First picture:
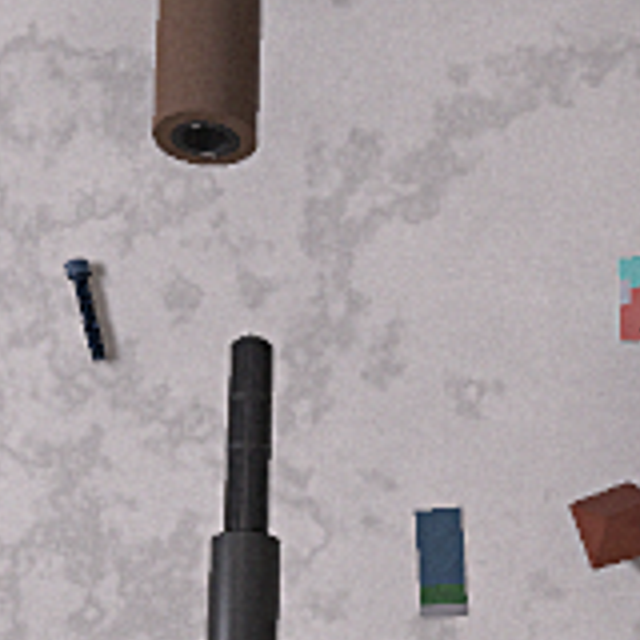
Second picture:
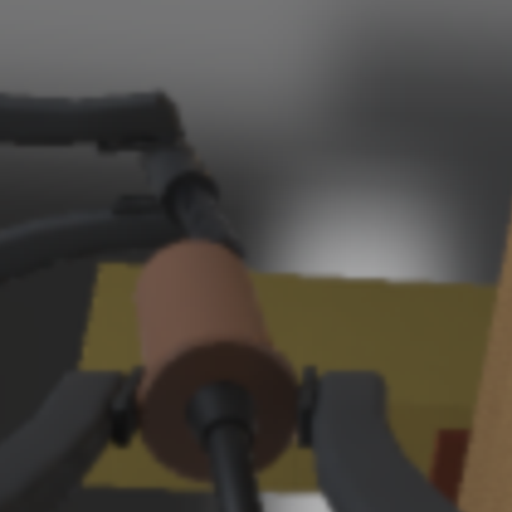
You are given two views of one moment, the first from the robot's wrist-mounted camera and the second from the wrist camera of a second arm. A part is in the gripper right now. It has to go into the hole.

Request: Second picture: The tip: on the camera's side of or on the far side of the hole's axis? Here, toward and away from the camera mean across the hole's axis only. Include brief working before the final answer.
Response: The second picture: tip at (225, 259), hole at (194, 296)
The first picture: tip at (252, 341), hole at (205, 139)
Let g be the gap along the axis, d the offset away from the second picture's camera, and s the offset to the right in the second picture
s ≈ 5.4 mm
In the second picture it looks 4.3 mm out along the axis: 0.38 g - 0.92 d + 0.04 s = 4.3
In the first picture it looks 26.7 mm out along the axis: 0.87 g - 0.05 d + 0.49 s = 26.7
Solving: g = 28.1 mm, d = 7.2 mm
Final answer: Far side

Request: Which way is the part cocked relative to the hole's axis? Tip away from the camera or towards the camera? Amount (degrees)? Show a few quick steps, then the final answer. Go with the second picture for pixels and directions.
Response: Tip at (225, 259)
50 mm back along its center line: (171, 166)
If it were straight, that would be at (196, 160)
The difference has a component of 0.3 px towards the camera
At about 5.42 px/mm, that's 0.3 / 5.42 = 0.1 mm
Its back end leans asin(0.1 / 50) = 0° that way
Final answer: 0 degrees

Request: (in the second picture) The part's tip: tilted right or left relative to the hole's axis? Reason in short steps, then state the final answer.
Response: Tip at (225, 259)
50 mm back along its center line: (171, 166)
If it were straight, that would be at (196, 160)
The difference has a component of 25.5 px left
At about 5.64 px/mm, that's 25.5 / 5.64 = 4.5 mm
Its back end leans asin(4.5 / 50) = 5° that way, so its tip points right
Final answer: Right

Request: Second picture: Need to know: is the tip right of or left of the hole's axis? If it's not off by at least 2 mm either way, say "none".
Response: Right
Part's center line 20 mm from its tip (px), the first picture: (248, 472)
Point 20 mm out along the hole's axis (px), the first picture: (200, 271)
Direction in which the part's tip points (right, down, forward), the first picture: [0.01, -0.97, 0.23]
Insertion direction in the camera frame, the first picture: [0.01, -0.99, 0.14]
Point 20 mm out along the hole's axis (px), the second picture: (182, 242)
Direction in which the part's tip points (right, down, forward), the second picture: [0.28, 0.39, -0.88]
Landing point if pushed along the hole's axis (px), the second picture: (248, 335)
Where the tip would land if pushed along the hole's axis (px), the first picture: (257, 160)
